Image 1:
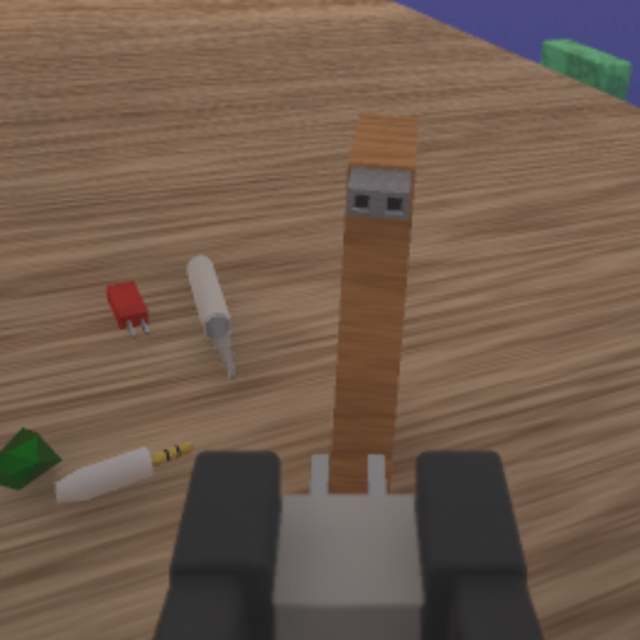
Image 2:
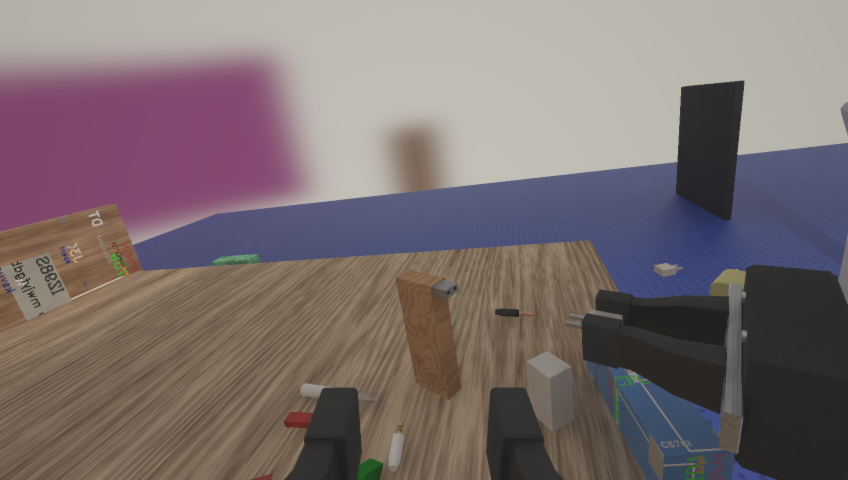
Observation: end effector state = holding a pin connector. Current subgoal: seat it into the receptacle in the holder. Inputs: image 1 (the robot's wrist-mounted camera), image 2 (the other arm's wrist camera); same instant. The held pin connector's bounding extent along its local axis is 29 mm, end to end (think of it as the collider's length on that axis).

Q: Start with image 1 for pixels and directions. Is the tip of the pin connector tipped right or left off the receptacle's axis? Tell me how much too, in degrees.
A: Left, 5 degrees
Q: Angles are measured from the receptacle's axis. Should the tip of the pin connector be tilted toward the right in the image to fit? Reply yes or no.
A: yes
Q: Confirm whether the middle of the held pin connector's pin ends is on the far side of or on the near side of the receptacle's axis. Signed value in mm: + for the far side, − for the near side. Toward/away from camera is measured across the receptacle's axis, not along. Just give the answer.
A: 0.3
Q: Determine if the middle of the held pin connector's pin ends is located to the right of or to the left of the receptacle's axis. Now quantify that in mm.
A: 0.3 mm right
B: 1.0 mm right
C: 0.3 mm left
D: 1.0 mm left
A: B
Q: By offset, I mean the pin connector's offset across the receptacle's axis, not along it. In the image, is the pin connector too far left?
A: No
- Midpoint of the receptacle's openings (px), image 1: [377, 204]
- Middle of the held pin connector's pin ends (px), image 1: [348, 460]
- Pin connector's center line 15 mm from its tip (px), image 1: [348, 541]
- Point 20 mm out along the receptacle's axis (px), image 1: [372, 241]
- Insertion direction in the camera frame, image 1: [0.09, -0.31, 0.95]
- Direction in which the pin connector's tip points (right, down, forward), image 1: [0.00, -0.32, 0.95]
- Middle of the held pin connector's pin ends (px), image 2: [567, 319]
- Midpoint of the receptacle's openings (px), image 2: [452, 290]
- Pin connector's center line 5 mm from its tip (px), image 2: [576, 321]
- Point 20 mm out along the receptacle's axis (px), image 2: [473, 296]
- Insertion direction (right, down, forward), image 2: [-0.72, -0.10, 0.68]
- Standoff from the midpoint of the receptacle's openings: 89.7 mm
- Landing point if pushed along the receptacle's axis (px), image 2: [453, 290]
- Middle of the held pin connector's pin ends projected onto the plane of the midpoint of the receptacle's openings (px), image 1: [381, 205]
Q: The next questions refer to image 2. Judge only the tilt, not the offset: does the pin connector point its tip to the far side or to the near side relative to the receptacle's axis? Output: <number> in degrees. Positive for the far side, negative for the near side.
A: -5
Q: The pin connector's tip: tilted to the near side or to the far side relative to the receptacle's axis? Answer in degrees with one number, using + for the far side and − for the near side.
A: -5
